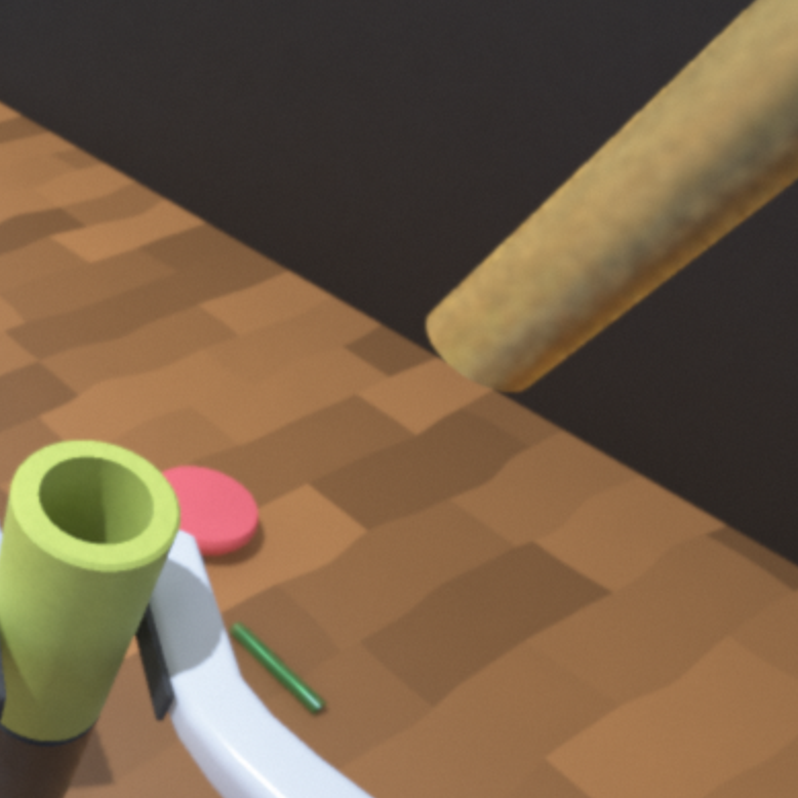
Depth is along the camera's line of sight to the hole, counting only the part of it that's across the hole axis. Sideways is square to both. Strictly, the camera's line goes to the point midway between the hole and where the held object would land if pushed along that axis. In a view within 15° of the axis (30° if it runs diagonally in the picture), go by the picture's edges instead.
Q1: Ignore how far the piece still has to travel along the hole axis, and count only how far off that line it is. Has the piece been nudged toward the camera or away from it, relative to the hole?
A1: Away from it
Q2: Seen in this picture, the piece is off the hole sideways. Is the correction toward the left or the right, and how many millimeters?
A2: Toward the left, 20 mm
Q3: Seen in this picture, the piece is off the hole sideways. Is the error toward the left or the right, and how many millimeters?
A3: Toward the right, 20 mm
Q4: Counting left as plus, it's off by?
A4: -20 mm
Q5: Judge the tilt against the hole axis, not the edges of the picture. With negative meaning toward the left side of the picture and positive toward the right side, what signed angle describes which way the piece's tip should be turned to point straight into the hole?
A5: +14°
